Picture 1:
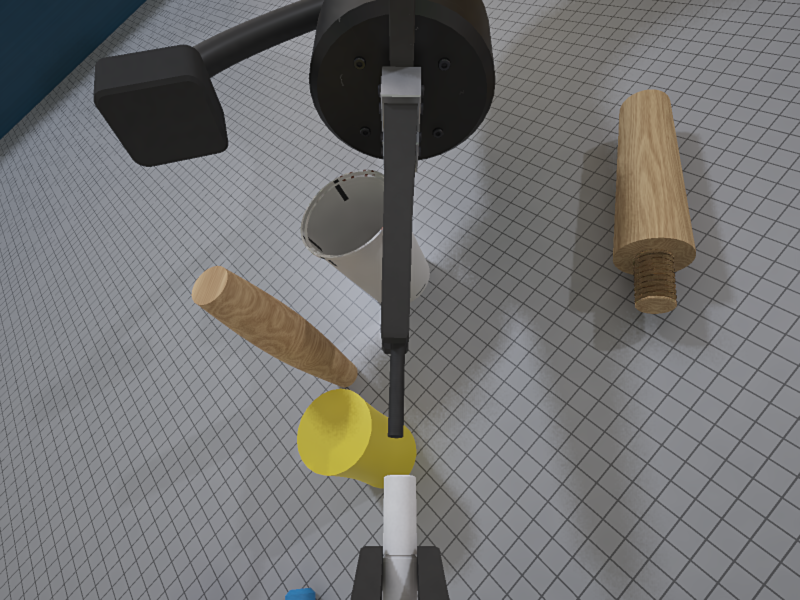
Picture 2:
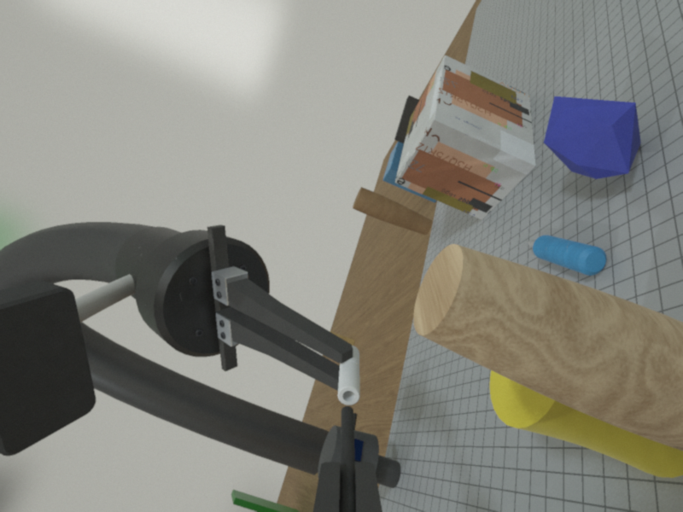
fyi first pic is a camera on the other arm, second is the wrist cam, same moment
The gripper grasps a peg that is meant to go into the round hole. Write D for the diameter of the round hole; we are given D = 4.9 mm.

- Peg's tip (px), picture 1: [395, 436]
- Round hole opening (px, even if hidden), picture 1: [399, 476]
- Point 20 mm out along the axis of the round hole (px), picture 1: [399, 403]
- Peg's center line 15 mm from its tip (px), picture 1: [396, 385]
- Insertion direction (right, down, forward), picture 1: [0.00, 0.89, -0.45]
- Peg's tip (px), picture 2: [347, 411]
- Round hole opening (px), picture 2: [348, 396]
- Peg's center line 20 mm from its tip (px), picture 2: [347, 453]
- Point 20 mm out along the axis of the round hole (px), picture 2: [347, 432]
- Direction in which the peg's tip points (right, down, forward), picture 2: [0.01, -0.29, 0.96]
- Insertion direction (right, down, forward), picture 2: [0.04, -0.28, 0.96]
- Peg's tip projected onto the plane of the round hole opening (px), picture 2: [347, 393]
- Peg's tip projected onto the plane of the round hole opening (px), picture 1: [395, 476]
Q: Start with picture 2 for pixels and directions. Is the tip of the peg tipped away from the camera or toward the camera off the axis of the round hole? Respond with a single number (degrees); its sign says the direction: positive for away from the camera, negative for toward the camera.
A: -1
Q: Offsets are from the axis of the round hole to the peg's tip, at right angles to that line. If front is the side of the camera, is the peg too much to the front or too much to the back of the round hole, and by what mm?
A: Too much to the front, 1.2 mm.
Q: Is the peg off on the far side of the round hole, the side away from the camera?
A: No
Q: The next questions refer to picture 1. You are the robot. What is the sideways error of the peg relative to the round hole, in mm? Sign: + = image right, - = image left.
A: -1.2 mm
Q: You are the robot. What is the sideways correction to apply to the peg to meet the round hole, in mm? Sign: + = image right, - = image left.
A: +1.2 mm
